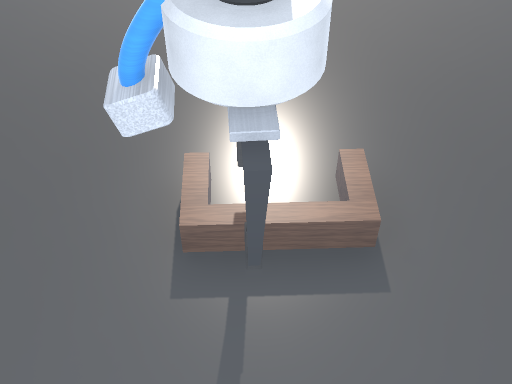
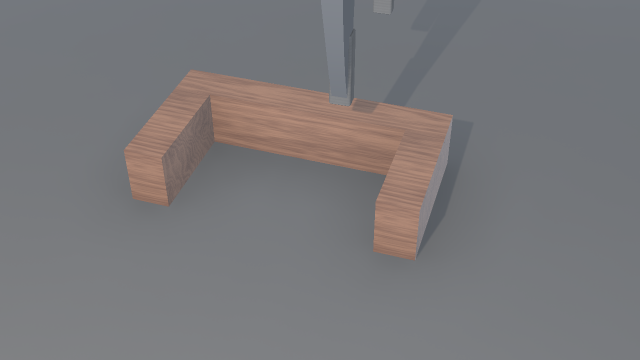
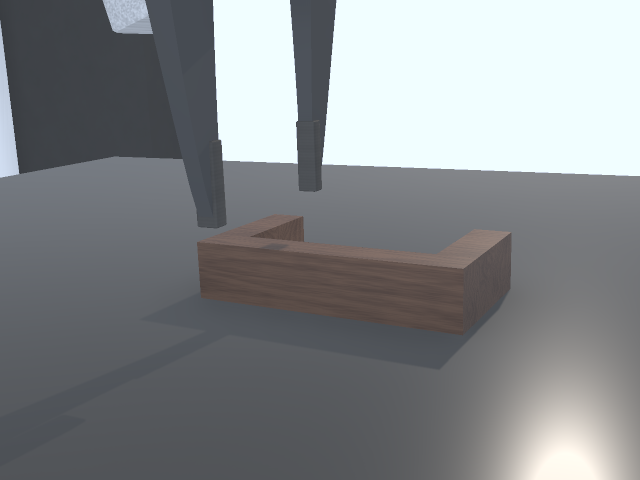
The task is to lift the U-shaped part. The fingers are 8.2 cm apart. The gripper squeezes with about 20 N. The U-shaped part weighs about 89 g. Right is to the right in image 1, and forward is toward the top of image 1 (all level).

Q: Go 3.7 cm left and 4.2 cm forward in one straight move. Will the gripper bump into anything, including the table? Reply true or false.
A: false
